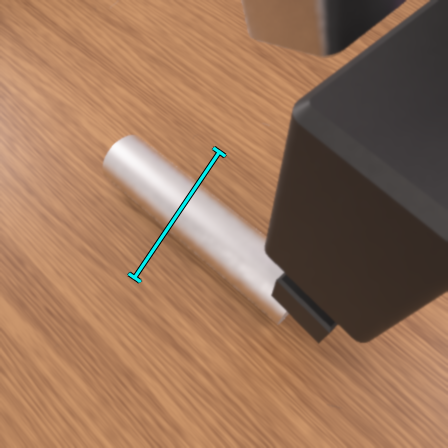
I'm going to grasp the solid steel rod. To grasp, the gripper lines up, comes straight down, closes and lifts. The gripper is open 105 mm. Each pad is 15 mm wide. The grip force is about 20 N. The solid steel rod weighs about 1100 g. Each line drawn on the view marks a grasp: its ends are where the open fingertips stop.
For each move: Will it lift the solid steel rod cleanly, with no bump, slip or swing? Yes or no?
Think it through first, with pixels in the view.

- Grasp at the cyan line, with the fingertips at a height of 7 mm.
Open fingertips: (134, 277) and (219, 152)
Way in: clear.
The fingers overlap it by 28 mm from their tips.
Width at the pads: 36 mm
Once gripped, the pads press on it about 5° from head-on.
Weight: about 1100 g
Center of mass: (203, 223), 22 mm horizontally from the middle of where it's gripped
That's more twist than the pads can resist.
Answer: No
